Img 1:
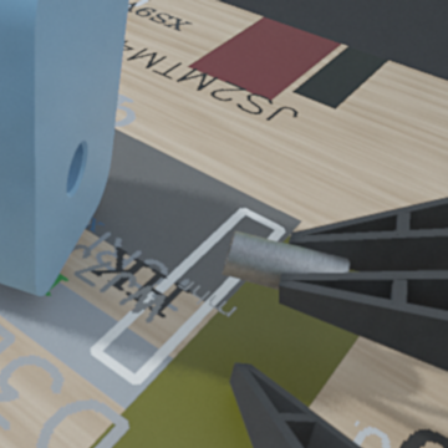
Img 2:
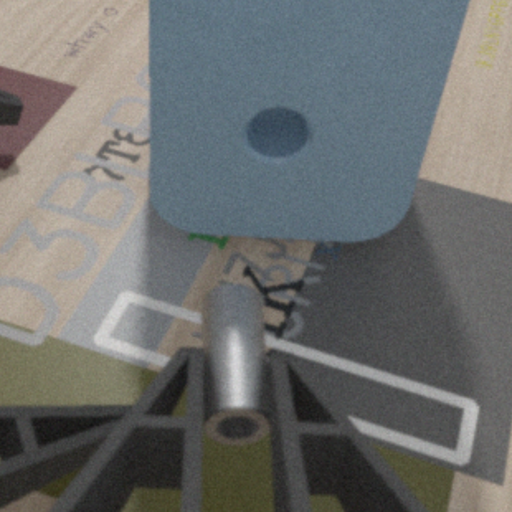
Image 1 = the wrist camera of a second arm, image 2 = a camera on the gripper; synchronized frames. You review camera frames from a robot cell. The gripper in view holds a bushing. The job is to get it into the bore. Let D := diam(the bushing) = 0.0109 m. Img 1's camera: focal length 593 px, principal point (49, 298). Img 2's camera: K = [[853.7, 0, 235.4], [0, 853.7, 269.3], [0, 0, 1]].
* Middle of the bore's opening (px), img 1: (77, 169)
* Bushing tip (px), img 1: (228, 252)
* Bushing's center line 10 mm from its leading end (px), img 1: (270, 263)
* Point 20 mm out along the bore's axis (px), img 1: (150, 189)
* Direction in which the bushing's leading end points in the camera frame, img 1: [-0.94, -0.28, 0.22]
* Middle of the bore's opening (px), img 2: (277, 136)
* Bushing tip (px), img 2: (231, 304)
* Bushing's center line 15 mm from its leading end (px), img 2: (234, 371)
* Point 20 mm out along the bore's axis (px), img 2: (280, 199)
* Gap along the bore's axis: 43.0 mm
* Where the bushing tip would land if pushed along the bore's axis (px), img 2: (233, 153)
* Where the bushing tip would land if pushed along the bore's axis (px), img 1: (63, 205)

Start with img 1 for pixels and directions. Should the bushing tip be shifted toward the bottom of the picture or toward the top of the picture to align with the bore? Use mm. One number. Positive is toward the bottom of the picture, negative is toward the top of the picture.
-9.8

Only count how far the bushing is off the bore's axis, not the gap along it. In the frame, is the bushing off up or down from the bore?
down

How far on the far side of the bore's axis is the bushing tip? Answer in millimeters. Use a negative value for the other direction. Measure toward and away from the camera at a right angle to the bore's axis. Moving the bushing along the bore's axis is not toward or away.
-3.5

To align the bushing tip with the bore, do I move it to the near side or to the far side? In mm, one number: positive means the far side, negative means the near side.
+3.5

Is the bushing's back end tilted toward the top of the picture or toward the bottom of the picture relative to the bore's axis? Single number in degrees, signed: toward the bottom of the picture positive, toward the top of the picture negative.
-2
